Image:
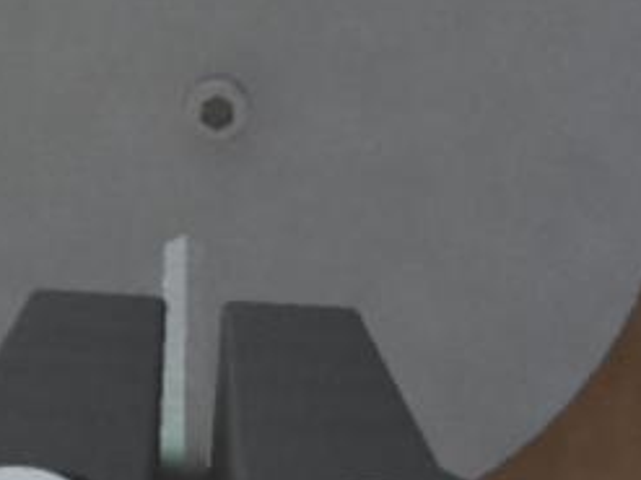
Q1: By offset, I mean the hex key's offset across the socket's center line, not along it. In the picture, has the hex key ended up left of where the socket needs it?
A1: Yes
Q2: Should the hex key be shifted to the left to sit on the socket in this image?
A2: No
